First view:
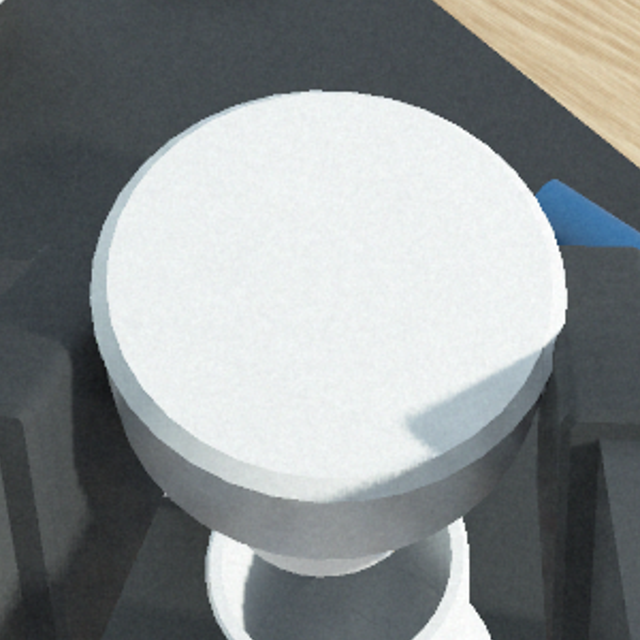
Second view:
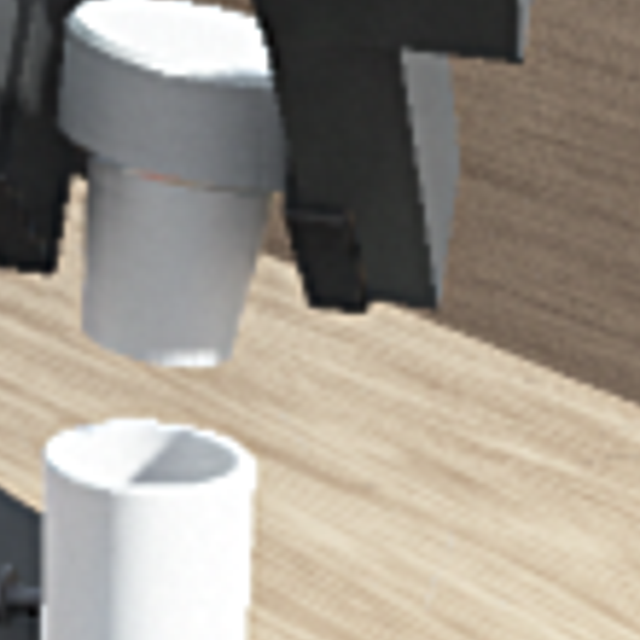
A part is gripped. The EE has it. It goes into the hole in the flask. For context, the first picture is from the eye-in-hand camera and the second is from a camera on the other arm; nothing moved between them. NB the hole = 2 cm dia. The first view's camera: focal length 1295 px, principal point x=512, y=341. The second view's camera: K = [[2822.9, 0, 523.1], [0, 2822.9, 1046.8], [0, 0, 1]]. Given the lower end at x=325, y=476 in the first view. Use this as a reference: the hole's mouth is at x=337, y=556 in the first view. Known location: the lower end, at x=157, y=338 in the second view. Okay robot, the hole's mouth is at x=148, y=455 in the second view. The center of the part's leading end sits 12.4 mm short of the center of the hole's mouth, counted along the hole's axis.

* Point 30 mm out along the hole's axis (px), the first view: x=295, y=409
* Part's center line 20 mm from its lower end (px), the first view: x=330, y=365
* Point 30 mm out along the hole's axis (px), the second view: x=156, y=179
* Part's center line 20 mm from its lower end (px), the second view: x=184, y=155
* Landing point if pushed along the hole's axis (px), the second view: x=154, y=448
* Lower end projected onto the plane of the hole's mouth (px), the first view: x=339, y=529
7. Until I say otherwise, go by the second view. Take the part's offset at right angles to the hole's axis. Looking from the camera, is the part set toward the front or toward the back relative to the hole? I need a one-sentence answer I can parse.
It is set toward the back.
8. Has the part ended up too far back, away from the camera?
Yes
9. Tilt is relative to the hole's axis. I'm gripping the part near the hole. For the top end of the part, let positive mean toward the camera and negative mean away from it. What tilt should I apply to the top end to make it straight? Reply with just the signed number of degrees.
-2
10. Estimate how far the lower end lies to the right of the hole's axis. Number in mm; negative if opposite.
0.6
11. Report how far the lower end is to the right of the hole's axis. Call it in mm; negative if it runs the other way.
0.6
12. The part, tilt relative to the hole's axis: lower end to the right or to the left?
Left
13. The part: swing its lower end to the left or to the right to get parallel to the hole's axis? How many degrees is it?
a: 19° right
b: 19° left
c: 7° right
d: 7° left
c
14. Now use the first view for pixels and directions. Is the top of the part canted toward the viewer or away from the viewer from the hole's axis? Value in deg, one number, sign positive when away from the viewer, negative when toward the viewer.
-3
